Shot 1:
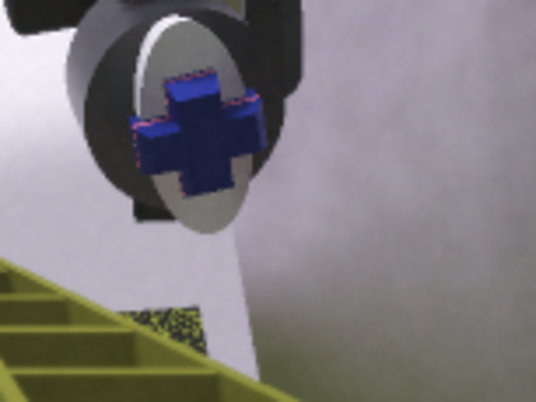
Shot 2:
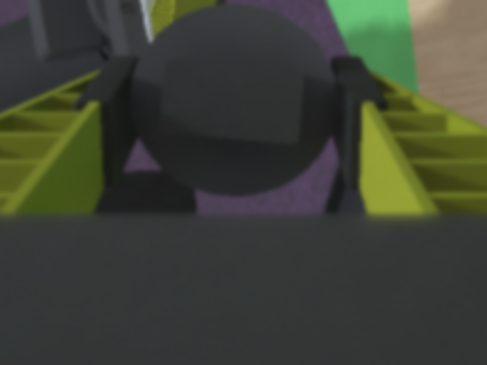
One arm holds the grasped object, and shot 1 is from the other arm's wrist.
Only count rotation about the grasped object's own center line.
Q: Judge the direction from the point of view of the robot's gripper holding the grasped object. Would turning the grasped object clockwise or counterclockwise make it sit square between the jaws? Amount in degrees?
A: Counterclockwise, 5°

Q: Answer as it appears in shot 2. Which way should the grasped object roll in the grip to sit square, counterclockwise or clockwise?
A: Counterclockwise

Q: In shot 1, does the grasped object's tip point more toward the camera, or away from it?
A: Toward

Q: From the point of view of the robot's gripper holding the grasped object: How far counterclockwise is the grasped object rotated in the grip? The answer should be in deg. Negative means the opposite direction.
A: -5

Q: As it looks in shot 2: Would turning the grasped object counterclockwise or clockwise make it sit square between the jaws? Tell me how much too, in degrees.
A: Counterclockwise, 5°
